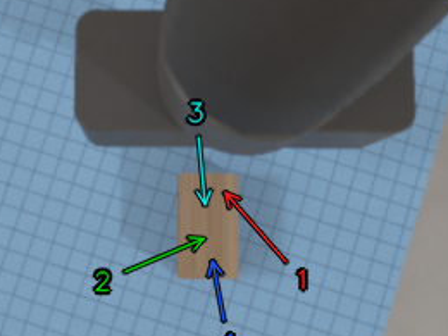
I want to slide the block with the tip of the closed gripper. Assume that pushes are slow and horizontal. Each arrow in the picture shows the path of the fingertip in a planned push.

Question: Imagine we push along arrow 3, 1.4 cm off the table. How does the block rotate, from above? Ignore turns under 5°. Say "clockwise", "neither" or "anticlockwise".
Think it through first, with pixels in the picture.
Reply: The push goes from [198, 136] to [205, 204].
In the picture, it goes mostly down.
The center of mass is at [206, 226].
The push's line passes through the center of mass.
Pushing down, through the center of mass, slides it with almost no turn.
Answer: neither
